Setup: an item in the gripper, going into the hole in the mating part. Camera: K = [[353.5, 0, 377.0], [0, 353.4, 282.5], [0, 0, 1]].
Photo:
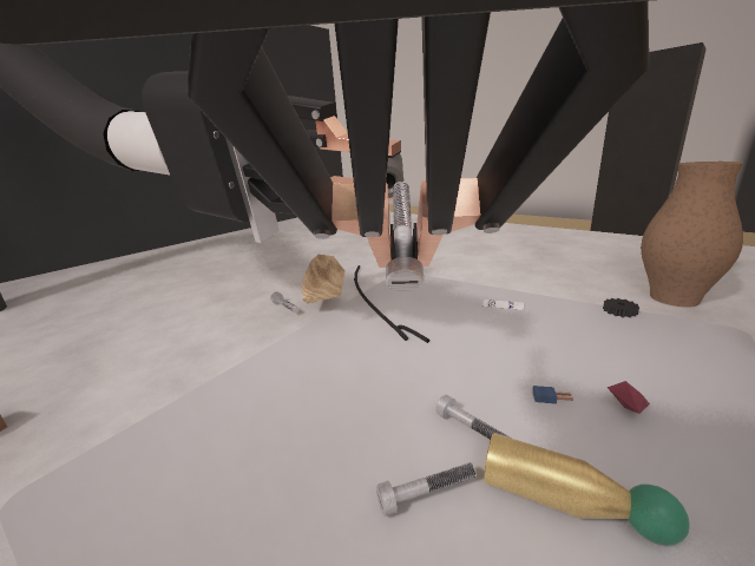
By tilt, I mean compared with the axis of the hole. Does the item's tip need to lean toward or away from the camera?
It needs to lean away from the camera.
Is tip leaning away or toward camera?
toward
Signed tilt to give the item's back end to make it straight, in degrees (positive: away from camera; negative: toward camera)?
-21°
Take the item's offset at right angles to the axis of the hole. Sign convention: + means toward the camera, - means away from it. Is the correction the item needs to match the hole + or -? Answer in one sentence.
The correction is -.
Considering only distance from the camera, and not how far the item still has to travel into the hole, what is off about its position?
It is too close to the camera
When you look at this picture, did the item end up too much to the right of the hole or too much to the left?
right
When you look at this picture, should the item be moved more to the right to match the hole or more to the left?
left
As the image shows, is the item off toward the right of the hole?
Yes
